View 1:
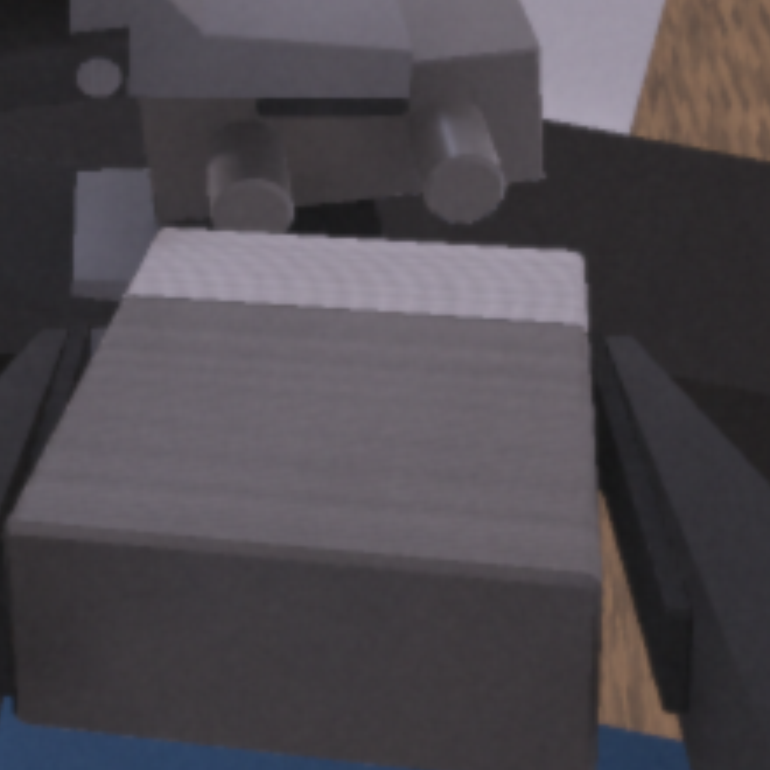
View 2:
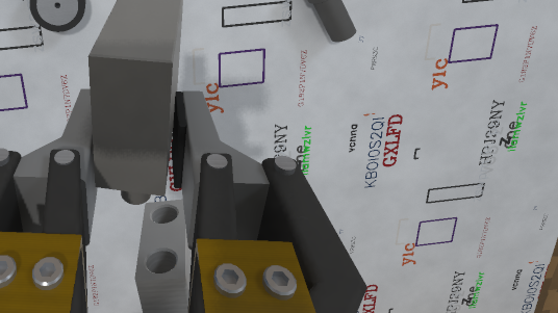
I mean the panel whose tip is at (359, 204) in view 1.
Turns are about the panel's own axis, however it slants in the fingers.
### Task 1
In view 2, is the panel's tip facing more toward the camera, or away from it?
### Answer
away

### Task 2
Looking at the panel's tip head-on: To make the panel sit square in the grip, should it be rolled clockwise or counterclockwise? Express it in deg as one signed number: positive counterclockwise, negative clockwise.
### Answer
-7
